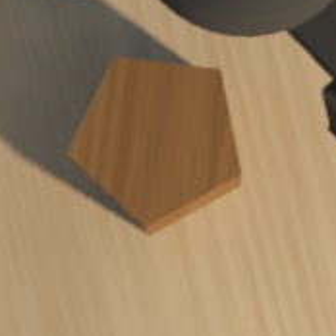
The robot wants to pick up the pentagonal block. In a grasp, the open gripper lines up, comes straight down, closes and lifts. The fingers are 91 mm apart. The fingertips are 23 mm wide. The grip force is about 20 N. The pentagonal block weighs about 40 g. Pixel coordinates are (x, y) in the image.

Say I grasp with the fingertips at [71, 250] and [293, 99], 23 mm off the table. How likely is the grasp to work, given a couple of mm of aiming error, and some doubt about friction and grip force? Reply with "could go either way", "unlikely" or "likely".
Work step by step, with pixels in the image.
Way in: clear.
The fingers overlap it by 6 mm from their tips.
Width at the pads: 50 mm
Once gripped, the pads press on it about 20° from head-on.
Weight: about 40 g
Center of mass: [159, 142], 16 mm horizontally from the middle of where it's gripped
The pads can hold that.
Answer: likely
